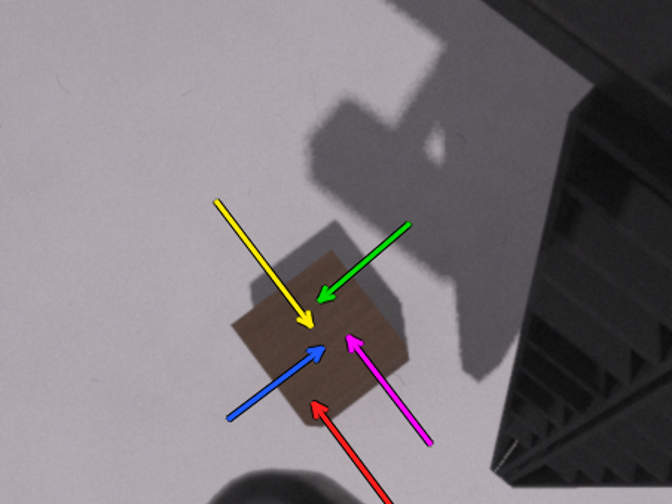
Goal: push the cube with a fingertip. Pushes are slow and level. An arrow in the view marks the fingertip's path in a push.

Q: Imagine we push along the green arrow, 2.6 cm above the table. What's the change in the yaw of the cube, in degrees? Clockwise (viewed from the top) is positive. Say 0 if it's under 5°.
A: -24
